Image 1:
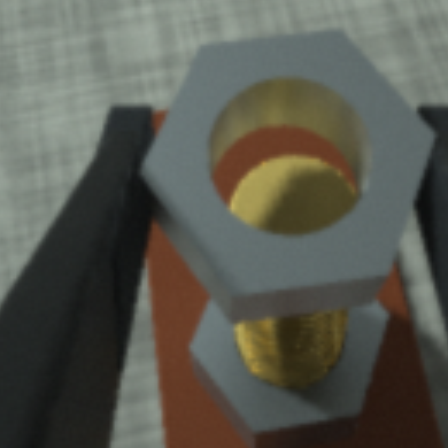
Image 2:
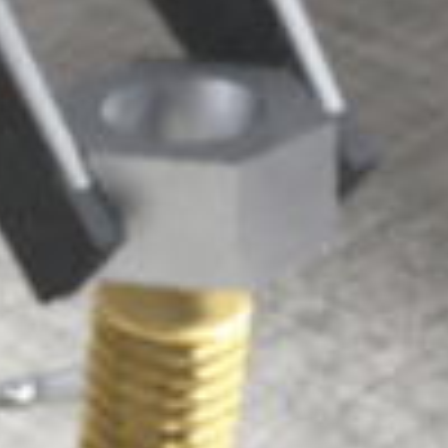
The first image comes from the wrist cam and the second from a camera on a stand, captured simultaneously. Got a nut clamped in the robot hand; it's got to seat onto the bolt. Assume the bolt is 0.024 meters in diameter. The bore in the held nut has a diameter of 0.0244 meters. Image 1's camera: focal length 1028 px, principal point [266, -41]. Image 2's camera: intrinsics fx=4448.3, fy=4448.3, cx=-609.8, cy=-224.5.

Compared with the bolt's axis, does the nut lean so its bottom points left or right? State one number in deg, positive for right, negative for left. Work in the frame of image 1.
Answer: -2
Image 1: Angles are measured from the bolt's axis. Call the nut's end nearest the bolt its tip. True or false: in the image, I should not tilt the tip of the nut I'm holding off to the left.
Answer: True
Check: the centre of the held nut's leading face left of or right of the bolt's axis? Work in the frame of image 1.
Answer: left
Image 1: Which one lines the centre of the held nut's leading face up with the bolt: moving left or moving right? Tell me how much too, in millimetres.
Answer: 2.2 mm right
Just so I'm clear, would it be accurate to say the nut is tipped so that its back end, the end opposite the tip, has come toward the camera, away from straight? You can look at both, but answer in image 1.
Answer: Yes
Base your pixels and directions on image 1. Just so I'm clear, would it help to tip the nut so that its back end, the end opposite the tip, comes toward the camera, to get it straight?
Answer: No
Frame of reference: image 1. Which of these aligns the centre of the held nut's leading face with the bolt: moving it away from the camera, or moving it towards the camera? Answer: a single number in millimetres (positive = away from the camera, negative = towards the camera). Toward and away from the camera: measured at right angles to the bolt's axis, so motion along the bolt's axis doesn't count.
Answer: 0.9
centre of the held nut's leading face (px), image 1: [283, 194]
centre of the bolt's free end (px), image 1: [295, 214]
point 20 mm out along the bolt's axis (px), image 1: [298, 161]
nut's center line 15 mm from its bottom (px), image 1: [288, 165]
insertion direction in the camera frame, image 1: [0.00, 0.62, 0.79]
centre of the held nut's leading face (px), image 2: [186, 233]
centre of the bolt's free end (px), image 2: [171, 294]
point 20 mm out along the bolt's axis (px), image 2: [186, 179]
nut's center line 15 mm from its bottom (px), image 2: [185, 142]
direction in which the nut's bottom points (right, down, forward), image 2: [0.07, 0.95, 0.31]
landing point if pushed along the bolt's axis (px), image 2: [179, 288]
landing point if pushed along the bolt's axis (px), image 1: [282, 219]
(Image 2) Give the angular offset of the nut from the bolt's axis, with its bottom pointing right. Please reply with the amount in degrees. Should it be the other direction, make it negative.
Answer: 7
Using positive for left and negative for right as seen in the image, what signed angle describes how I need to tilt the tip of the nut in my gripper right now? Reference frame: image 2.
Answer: 7°
